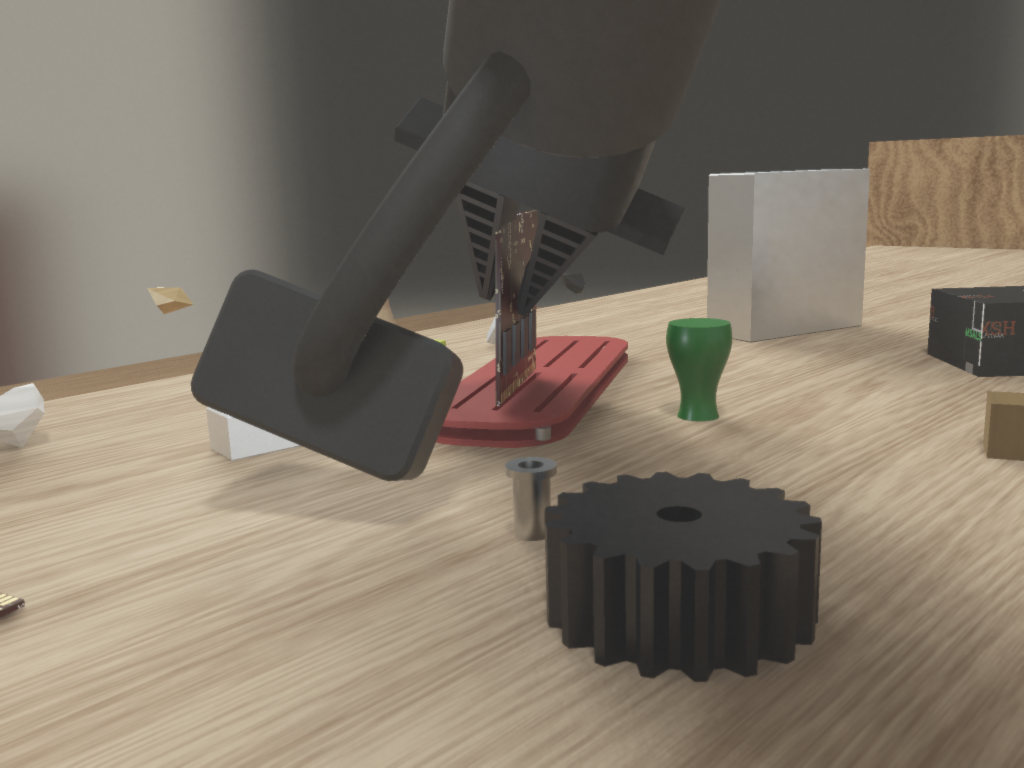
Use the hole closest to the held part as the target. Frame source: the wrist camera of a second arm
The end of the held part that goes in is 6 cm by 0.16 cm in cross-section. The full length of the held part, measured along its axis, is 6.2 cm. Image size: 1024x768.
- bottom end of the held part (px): (517, 386)
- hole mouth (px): (518, 389)
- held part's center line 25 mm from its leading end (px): (517, 318)
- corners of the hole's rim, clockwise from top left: (491, 409), (535, 372), (541, 372), (497, 410)
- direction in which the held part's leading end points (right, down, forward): [0.00, 0.97, 0.23]
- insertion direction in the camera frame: [0.03, 0.97, 0.22]
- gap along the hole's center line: 2 mm
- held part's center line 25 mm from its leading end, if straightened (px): (515, 318)
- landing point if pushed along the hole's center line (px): (517, 390)
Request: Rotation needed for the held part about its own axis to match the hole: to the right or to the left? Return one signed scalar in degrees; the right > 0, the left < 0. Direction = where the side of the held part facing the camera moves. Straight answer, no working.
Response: -3
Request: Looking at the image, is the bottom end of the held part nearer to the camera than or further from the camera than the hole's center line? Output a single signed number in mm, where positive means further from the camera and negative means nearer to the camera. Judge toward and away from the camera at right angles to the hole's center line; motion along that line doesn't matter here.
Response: -1
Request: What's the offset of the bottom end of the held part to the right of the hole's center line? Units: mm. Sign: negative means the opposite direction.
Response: 0
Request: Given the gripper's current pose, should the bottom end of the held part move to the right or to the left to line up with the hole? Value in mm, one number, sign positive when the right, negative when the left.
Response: 0
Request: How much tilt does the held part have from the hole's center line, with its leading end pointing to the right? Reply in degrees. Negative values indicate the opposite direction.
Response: -2
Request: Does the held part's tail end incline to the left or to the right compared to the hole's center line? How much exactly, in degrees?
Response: 2° right
